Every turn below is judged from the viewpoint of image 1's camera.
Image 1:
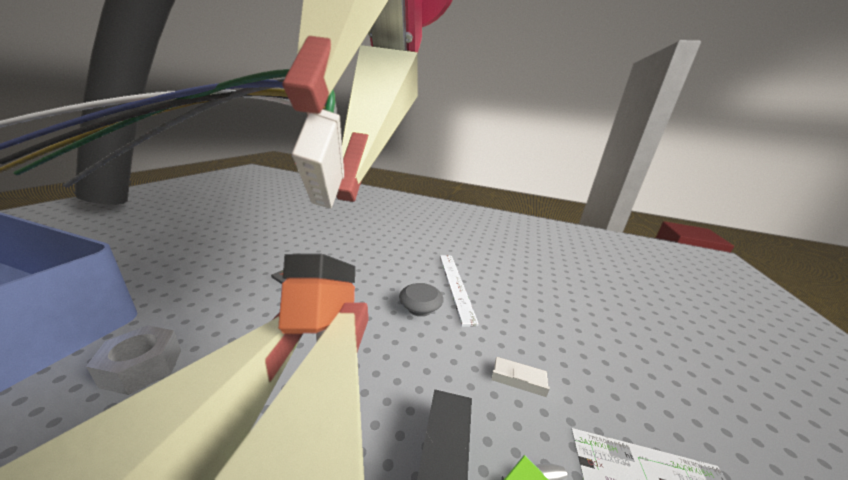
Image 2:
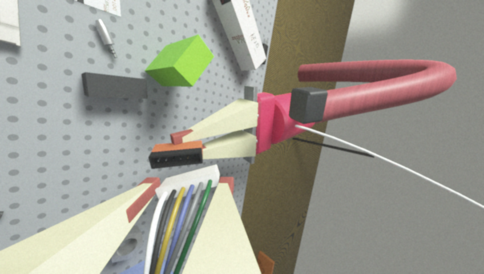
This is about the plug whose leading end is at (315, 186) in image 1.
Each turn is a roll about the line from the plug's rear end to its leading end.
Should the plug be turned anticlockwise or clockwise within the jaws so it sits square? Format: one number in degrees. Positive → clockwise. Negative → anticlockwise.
-13
